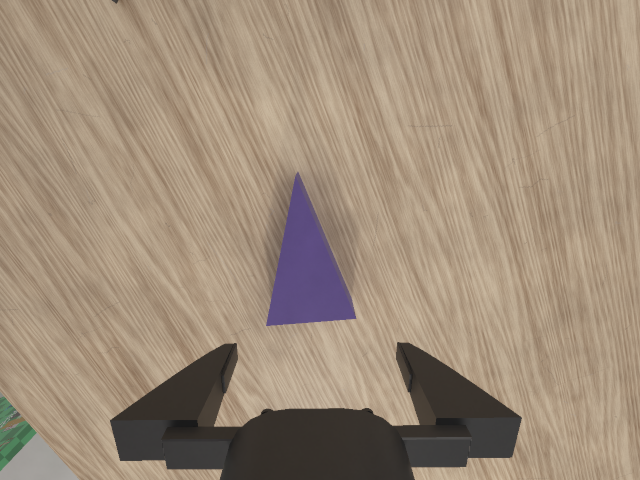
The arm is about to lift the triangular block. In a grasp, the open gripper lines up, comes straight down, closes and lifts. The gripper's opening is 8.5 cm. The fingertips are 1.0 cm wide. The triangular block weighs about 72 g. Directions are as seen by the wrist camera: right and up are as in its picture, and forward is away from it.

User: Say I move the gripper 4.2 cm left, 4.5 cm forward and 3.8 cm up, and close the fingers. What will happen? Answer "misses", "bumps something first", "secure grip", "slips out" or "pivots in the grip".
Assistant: bumps something first

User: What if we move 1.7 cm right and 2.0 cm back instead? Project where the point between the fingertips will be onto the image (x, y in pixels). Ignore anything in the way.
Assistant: (352, 365)

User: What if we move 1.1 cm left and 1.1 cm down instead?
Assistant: (295, 371)

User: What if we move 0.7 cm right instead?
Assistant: (330, 350)

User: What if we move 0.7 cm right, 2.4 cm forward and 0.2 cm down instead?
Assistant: (329, 339)

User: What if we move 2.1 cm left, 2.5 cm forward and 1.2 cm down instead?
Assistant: (283, 356)

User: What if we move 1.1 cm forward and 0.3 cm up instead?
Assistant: (317, 338)

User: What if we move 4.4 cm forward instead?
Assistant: (317, 327)
